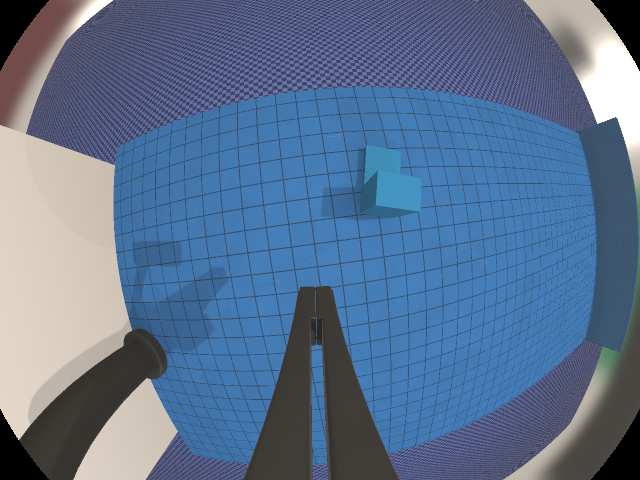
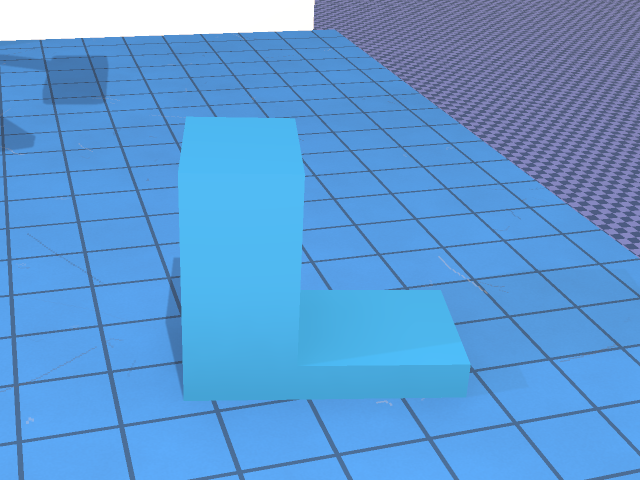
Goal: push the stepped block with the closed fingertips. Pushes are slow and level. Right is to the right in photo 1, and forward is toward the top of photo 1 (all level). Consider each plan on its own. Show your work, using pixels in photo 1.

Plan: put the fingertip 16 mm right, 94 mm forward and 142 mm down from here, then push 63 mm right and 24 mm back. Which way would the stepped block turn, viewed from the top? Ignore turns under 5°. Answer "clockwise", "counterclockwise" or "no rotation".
Center of mass: (386, 190)
Path: (329, 181) to (383, 203)
Looking along the push, its line passes 13 mm right of the center of mass.
Pushing on the right turns it counterclockwise.
Answer: counterclockwise

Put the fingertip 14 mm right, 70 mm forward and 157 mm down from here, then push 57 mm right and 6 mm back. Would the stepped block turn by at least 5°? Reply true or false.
Center of mass: (386, 190)
Path: (326, 203) to (373, 209)
Looking along the push, its line passes 19 mm right of the center of mass.
Pushing on the right turns it counterclockwise.
Answer: true

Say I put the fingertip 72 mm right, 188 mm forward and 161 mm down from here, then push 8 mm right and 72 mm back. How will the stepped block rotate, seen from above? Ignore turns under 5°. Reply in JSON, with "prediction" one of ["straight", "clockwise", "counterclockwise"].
Center of mass: (386, 190)
Path: (369, 119) to (378, 169)
Looking along the push, its line passes 4 mm left of the center of mass.
That leaves almost no lever to turn it.
Answer: {"prediction": "straight"}
